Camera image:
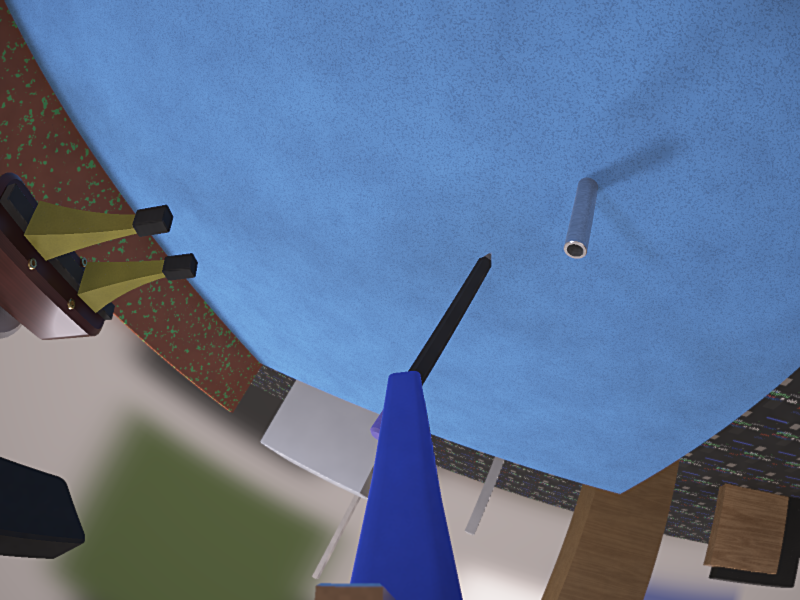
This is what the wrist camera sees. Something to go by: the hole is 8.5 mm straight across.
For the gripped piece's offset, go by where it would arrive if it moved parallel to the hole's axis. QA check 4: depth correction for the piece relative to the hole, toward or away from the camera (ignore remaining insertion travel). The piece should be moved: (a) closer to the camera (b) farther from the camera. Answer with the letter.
a
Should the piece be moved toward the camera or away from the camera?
toward the camera
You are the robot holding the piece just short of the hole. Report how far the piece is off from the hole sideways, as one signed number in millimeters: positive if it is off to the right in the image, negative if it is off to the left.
-39.2 mm
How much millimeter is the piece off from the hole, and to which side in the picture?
39.2 mm to the left
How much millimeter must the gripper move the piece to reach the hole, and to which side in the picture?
39.2 mm to the right
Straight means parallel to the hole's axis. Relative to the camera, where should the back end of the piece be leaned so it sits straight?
Away from the camera
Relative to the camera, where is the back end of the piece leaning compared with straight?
Toward the camera
